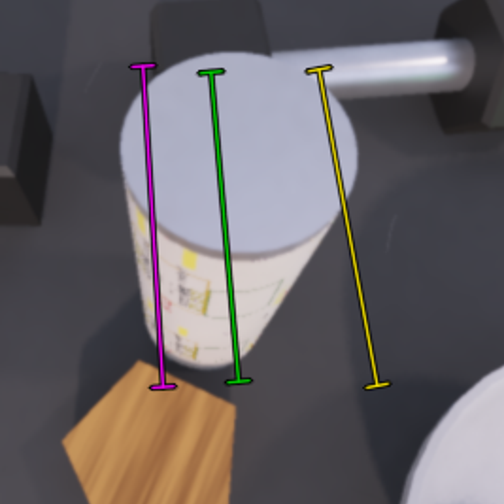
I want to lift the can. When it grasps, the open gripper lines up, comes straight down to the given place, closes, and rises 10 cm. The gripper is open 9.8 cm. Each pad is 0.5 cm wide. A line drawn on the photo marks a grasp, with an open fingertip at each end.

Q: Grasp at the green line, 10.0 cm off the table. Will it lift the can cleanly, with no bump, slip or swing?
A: Yes
